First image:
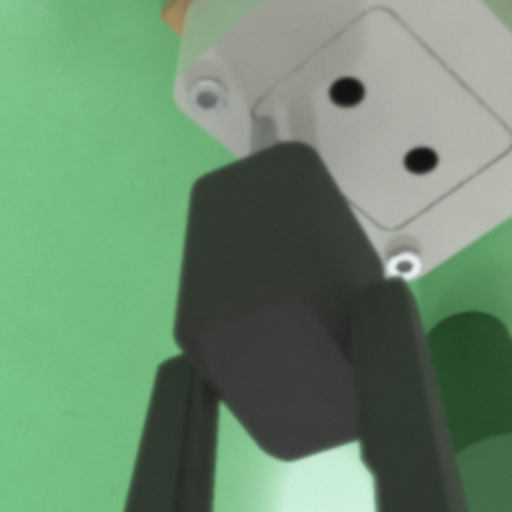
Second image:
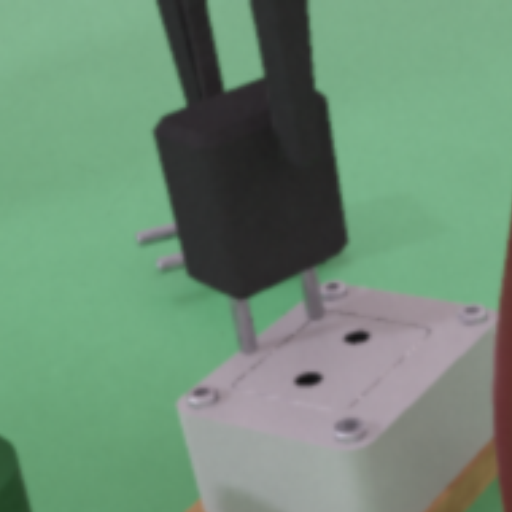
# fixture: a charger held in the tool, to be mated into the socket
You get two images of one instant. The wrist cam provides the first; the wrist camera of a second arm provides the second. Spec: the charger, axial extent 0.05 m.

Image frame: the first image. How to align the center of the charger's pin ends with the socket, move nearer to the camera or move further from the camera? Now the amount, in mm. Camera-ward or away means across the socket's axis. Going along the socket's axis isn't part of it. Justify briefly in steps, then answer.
The first image: leading end at (289, 166), socket at (384, 127)
The second image: leading end at (283, 333), socket at (333, 357)
Let g be the gap along the axis, d the offset away from the first image's camera, and s the offset to the right in the first image
s ≈ -16.6 mm
In the first image it looks 4.3 mm out along the axis: 0.56 g + 0.83 d + 0.07 s = 4.3
In the second image it looks 7.1 mm out along the axis: 0.88 g - 0.11 d - 0.46 s = 7.1
Solving: g = 0.2 mm, d = 6.4 mm
Answer: 6.4 mm nearer

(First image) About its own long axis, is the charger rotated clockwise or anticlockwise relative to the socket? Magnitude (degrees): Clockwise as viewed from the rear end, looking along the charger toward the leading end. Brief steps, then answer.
Across its leading end, its midline runs from (278, 171) to (300, 162)
Matched to the socket, that would run from (280, 173) to (298, 159)
So it's rolled about 17° clockwise
Answer: 17° clockwise

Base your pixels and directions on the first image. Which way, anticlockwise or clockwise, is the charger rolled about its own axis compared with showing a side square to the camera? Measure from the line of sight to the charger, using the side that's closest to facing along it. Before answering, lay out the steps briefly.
Across its leading end, its midline runs from (278, 171) to (300, 162)
Square to the camera, that would run from (277, 166) to (301, 166)
So it's rolled about 26° anticlockwise
Answer: Anticlockwise
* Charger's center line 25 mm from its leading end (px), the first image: (289, 261)
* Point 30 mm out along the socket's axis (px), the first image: (401, 242)
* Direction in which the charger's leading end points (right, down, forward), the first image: [0.00, -0.60, 0.80]
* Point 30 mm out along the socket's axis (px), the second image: (310, 223)
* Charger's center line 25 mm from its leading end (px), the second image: (262, 225)
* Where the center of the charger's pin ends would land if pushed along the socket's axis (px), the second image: (283, 333)
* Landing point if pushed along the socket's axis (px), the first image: (289, 166)

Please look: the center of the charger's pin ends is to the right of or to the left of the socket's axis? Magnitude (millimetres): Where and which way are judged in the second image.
9.8 mm left
